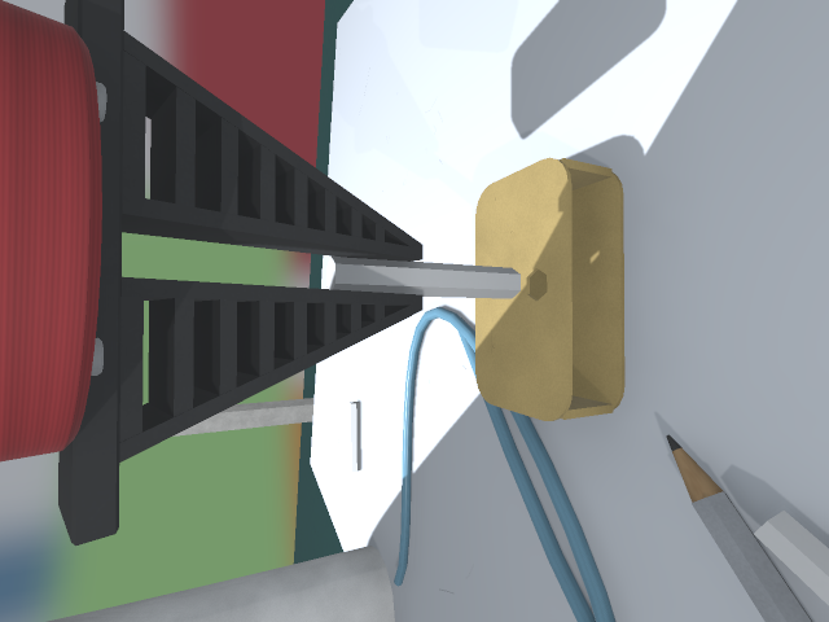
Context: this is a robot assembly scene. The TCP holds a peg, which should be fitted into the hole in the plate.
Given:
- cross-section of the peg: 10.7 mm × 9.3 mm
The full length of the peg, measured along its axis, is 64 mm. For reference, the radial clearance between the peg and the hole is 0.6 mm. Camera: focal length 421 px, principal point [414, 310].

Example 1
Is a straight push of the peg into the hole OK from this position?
Yes. It's lined up and straight, so slide it straight in.
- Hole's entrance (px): [536, 284]
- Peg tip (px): [511, 283]
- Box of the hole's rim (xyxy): [526, 268, 546, 300]
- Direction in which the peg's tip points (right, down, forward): [0.90, 0.01, 0.44]
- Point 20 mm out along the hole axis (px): [490, 282]
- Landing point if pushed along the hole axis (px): [536, 284]
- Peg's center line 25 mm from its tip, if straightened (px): [449, 280]
